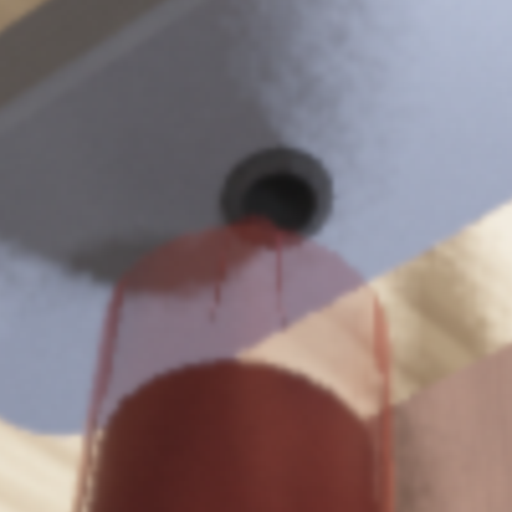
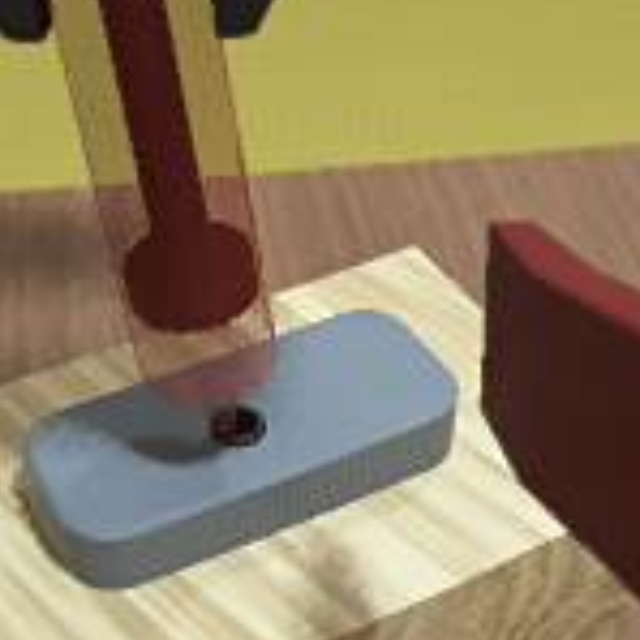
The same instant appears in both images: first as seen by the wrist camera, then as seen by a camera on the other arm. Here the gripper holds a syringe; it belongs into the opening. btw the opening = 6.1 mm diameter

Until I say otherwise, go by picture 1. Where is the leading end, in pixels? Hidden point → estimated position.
[253, 239]
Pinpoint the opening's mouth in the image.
[278, 206]
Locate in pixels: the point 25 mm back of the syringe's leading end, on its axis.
[237, 455]
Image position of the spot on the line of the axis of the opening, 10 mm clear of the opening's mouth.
[293, 284]
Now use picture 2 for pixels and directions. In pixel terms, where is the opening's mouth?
[237, 422]
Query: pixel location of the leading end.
[223, 425]
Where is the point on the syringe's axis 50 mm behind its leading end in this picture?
[164, 154]
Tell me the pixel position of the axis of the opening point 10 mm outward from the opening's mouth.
[237, 374]
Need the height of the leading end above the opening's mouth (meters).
0.001 m
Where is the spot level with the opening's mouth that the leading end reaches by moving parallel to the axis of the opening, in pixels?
[223, 430]
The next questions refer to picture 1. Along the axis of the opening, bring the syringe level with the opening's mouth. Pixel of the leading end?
[251, 230]
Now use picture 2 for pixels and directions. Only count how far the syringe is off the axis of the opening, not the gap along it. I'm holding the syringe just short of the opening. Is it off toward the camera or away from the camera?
It's off toward the camera.
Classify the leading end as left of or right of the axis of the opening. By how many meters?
Left, 0.002 m
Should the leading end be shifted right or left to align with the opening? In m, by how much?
Right, 0.002 m
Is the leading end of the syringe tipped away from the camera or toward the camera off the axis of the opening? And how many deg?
Toward, 1°
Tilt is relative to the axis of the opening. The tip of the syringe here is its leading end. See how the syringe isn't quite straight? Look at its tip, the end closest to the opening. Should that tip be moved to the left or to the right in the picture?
Left
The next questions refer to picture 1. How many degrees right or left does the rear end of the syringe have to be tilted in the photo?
8° right.
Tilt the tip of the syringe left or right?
Left
